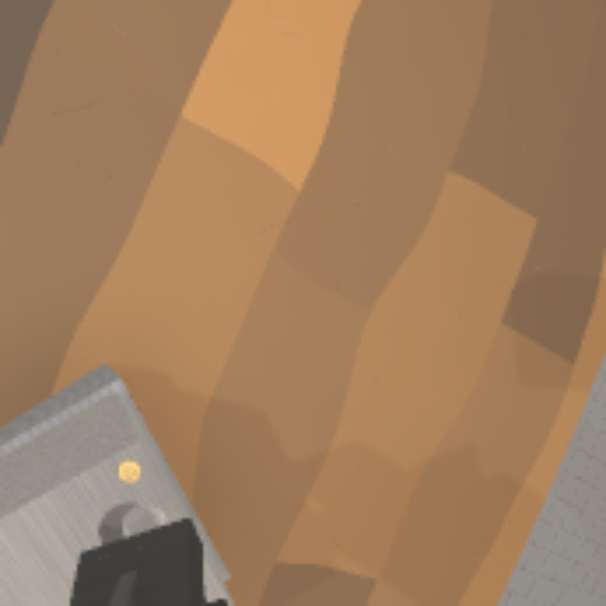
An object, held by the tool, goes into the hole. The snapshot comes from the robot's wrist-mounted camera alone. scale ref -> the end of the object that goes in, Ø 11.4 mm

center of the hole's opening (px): [128, 530]
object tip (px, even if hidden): [143, 523]
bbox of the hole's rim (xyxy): [98, 503, 157, 556]
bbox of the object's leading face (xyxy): [123, 505, 163, 541]
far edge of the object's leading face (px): [149, 540]
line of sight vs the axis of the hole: 27°
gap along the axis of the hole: 2.9 mm
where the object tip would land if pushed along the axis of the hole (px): [141, 518]
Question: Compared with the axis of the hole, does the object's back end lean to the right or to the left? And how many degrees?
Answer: Can't tell exactly from this view: somewhere between 12° left and 28° right. A closer look or another angle would help.
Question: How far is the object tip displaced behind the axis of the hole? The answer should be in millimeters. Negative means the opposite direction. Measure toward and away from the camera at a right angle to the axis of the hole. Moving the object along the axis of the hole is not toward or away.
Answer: -1.9
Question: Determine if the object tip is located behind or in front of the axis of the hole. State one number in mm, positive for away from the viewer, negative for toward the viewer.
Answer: -1.9
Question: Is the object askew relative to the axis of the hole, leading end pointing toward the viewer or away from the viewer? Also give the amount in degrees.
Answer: Can't tell exactly from this view: somewhere between 13° toward and 28° away. I'd look again from closer, or from another side.
